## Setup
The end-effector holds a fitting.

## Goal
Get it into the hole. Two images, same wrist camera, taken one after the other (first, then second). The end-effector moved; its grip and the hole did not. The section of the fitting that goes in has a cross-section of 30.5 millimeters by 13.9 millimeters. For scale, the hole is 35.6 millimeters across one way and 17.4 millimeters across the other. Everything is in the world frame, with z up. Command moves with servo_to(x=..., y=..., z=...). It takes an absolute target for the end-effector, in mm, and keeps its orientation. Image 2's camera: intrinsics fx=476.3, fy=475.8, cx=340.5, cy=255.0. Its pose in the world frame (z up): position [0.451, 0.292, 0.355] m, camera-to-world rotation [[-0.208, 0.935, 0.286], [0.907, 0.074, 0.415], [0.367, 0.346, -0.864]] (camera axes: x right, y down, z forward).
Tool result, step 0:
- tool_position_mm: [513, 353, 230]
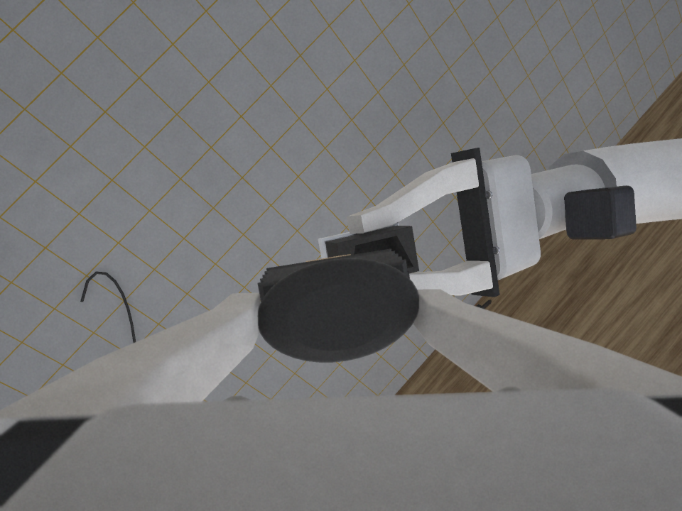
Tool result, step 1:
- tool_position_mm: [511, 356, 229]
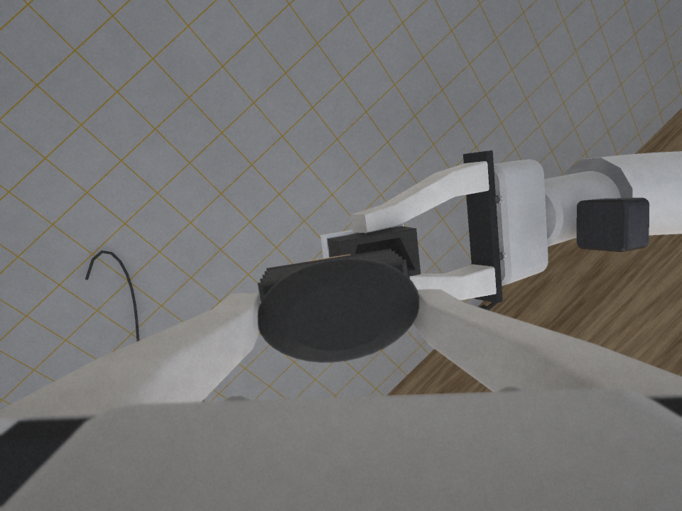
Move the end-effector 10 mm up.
servo_to(x=511, y=356, z=239)
